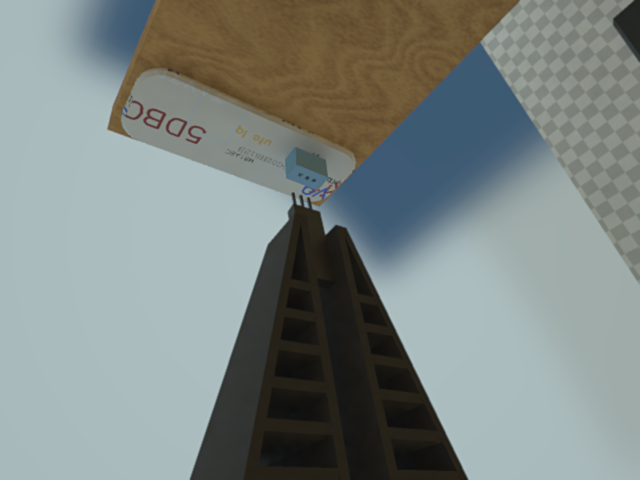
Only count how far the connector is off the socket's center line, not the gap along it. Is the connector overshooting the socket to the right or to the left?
left
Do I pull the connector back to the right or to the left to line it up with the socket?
right
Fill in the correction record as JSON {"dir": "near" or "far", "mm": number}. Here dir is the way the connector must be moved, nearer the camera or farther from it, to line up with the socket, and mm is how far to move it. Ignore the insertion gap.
{"dir": "far", "mm": 2}
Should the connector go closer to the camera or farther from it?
Farther
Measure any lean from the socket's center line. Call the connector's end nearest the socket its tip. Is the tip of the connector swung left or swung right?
It's swung left.
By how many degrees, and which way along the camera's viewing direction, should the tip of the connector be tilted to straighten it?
7° toward the camera
